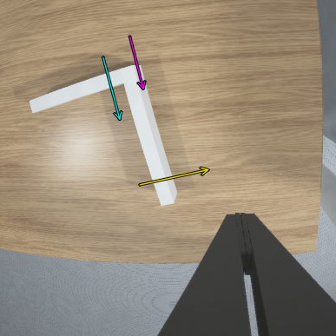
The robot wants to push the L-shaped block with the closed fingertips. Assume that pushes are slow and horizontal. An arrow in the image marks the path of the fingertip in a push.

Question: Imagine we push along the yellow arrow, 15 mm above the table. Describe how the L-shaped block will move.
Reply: It slides, and turns counterclockwise by about 30° (seen from above).
